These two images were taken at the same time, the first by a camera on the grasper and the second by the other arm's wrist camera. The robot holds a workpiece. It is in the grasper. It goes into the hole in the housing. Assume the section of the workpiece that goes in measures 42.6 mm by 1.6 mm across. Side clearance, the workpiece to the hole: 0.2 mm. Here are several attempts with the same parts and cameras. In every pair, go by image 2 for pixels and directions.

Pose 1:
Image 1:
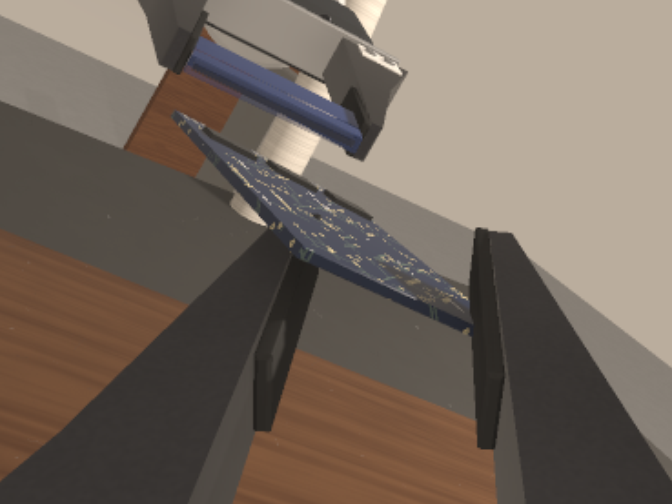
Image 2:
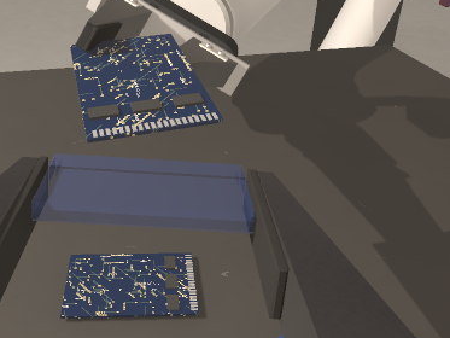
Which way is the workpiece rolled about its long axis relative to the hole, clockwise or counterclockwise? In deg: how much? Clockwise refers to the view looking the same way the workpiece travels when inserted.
6 degrees clockwise

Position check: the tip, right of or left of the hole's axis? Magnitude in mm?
1.4 mm right

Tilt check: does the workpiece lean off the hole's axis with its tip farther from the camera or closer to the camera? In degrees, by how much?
10 degrees farther

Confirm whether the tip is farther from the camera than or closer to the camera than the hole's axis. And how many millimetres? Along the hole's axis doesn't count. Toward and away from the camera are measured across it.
3.3 mm farther

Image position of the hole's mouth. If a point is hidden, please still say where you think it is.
[148, 167]

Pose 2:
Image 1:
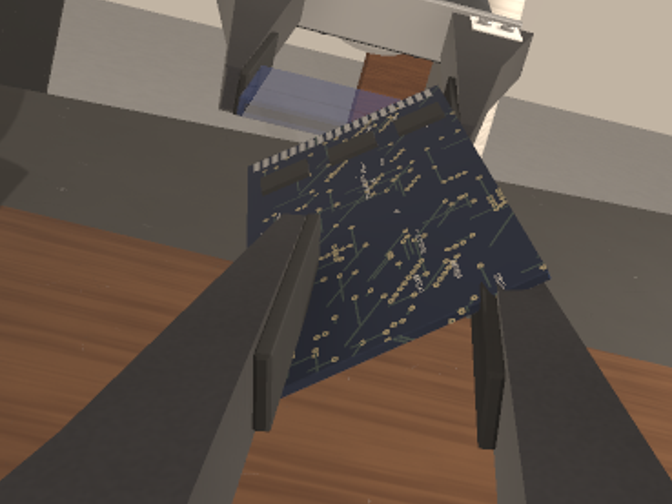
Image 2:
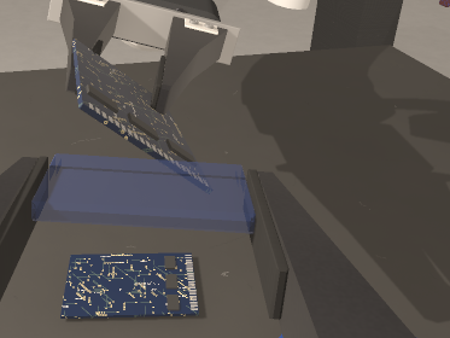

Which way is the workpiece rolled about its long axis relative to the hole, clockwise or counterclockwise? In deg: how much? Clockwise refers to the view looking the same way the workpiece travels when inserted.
36 degrees counterclockwise

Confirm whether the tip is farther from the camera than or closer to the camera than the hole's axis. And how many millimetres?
2.4 mm closer

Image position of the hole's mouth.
[148, 167]

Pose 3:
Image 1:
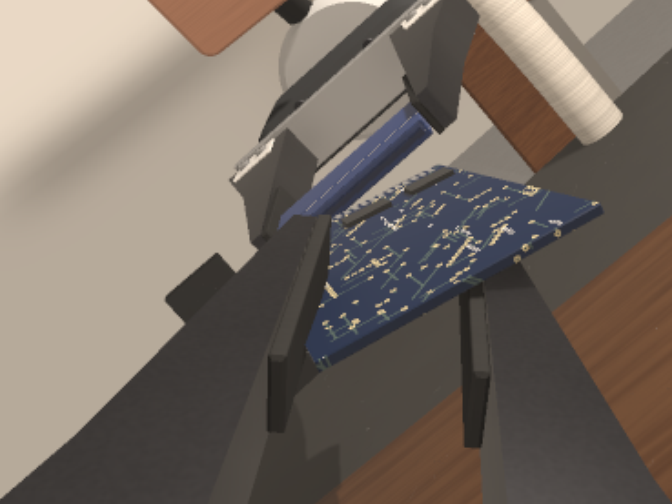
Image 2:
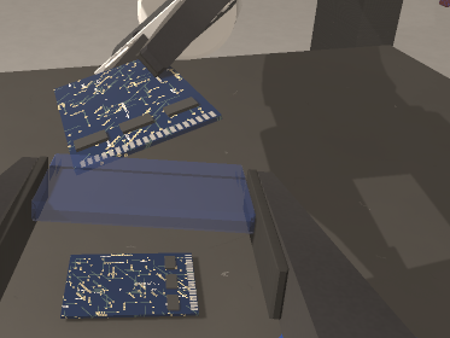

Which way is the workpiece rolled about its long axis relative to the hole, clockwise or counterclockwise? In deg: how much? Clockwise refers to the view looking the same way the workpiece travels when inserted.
19 degrees clockwise

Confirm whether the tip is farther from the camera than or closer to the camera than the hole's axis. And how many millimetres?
0.1 mm closer

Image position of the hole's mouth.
[148, 167]

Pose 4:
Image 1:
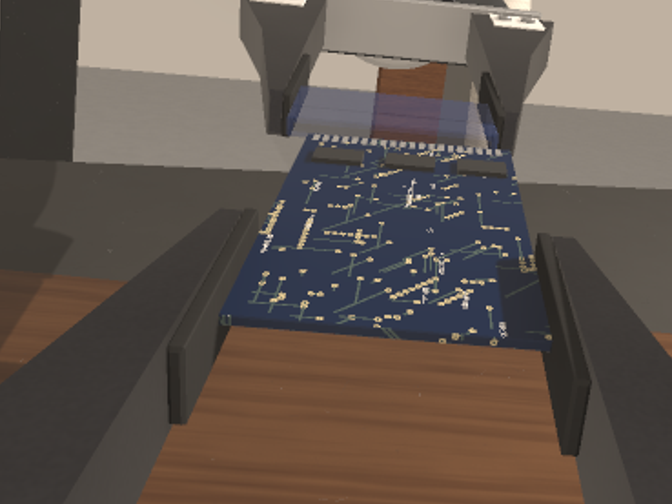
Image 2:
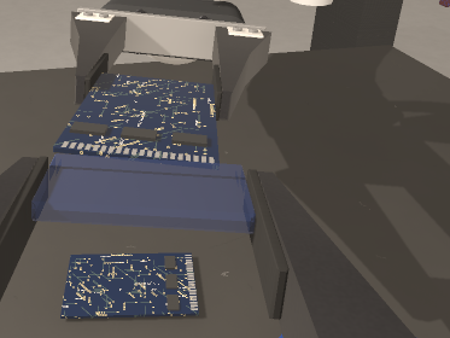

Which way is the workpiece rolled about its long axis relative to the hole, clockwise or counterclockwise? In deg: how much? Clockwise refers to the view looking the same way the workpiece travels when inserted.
2 degrees counterclockwise

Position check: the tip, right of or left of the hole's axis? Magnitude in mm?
3.5 mm left

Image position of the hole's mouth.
[148, 167]
